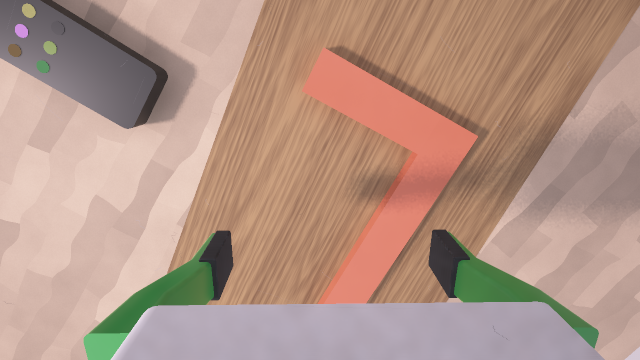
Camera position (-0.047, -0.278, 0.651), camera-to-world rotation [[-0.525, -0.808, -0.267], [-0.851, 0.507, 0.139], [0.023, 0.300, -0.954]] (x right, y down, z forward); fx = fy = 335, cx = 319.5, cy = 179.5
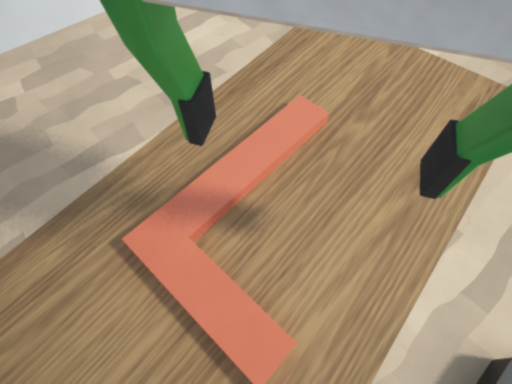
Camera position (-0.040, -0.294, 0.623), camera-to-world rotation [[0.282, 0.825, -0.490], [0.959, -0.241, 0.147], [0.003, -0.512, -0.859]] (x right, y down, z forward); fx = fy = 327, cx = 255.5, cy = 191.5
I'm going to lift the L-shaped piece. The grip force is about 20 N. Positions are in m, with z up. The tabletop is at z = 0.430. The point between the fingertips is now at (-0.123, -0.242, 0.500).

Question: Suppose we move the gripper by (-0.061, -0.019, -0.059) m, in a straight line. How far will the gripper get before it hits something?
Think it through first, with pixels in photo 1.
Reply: Path of the gripper's tip: (331, 248) to (393, 259)
Height above the table: 0.070 m to 0.011 m
Nothing is in the way.
Answer: All the way

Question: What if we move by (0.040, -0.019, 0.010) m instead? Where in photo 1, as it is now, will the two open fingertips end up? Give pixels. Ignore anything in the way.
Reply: (206, 169) and (435, 169)
